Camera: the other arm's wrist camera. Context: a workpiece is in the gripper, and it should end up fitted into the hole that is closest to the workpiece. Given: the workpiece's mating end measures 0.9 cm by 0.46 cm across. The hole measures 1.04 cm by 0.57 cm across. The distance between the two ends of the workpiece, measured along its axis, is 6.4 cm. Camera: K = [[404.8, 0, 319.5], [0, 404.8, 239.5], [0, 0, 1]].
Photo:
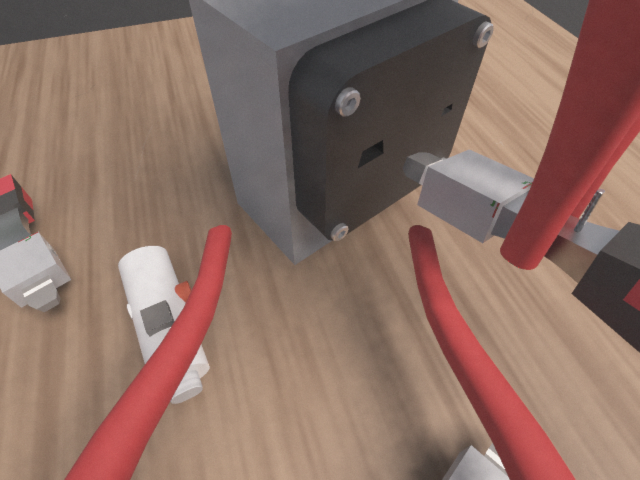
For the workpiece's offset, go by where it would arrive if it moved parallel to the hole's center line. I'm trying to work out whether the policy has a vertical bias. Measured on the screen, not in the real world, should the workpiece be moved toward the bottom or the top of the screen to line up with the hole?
Bottom
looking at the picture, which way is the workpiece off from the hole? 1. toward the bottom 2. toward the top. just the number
2
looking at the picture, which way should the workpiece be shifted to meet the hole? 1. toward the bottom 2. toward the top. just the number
1
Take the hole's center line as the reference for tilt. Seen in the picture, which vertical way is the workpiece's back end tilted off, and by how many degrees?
Up, 7°
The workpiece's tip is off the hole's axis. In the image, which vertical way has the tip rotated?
Down
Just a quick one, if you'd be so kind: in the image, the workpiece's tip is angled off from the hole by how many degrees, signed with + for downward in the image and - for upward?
+7°
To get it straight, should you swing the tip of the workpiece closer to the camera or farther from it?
closer
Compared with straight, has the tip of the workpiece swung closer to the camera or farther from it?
farther
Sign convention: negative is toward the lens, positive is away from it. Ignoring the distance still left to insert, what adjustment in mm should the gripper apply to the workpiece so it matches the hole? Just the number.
1
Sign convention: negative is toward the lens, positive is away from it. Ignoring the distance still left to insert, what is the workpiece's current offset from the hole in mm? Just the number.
-1
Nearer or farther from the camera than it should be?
nearer
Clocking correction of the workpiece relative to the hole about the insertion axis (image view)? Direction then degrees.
CCW 14 deg
